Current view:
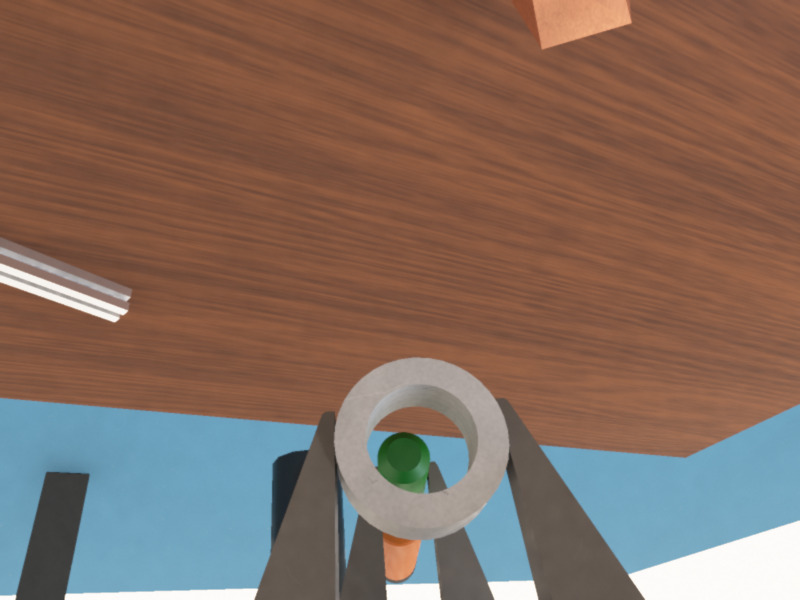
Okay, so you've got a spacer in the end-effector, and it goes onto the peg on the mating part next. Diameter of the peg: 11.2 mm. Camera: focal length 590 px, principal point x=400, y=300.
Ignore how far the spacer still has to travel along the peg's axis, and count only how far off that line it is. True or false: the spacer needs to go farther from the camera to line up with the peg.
True
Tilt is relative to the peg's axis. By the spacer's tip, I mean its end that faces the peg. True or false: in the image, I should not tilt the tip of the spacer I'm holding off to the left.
True
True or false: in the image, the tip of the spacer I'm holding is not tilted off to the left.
False
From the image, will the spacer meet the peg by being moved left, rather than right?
Yes
